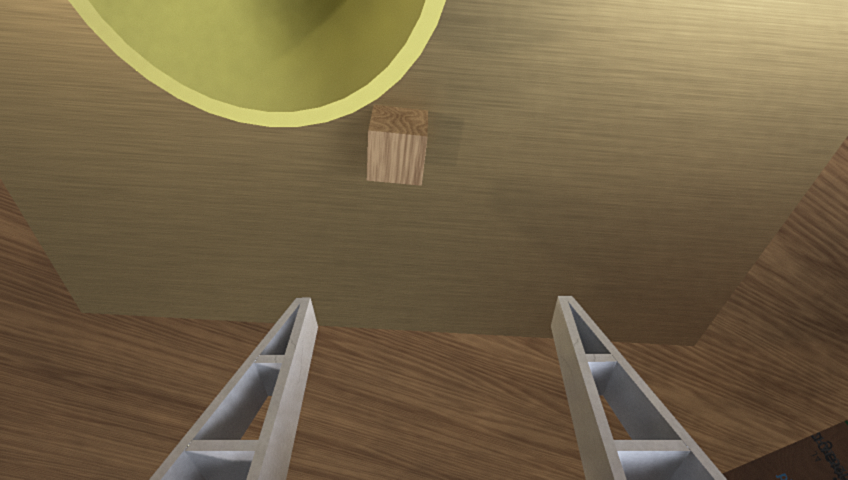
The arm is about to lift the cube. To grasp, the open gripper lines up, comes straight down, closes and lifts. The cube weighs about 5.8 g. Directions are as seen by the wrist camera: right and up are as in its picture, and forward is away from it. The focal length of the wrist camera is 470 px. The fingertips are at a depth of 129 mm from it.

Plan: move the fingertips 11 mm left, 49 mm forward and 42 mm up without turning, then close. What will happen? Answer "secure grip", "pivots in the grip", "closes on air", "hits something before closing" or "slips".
closes on air

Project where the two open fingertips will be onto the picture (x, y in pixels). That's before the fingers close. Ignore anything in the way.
[316, 182] and [490, 181]
